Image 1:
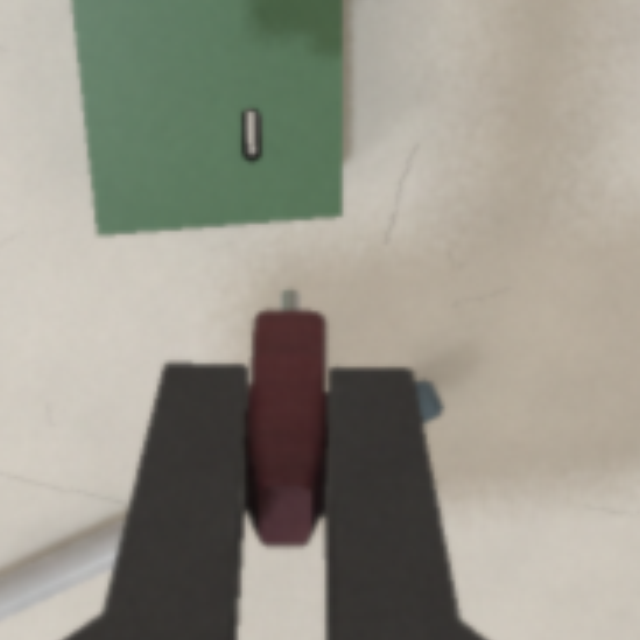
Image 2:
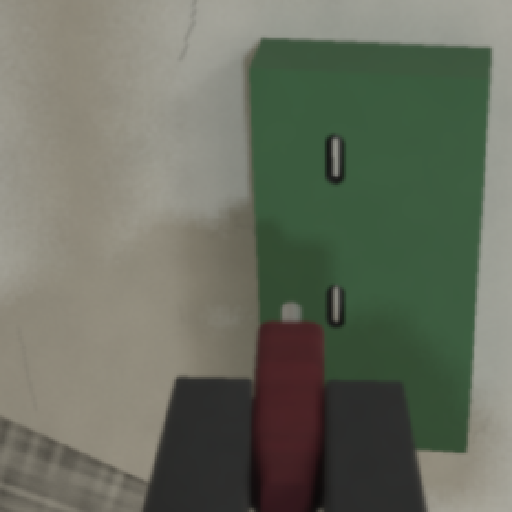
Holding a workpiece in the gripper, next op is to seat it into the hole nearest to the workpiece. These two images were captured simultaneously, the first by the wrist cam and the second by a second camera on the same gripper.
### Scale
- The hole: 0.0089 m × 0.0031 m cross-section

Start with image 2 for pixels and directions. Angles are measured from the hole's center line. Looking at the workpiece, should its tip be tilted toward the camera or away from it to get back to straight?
toward
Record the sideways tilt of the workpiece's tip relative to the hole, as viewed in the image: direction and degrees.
Left, 7°
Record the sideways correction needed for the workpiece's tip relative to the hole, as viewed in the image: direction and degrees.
Right, 7°
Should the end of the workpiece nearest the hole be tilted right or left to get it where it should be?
right
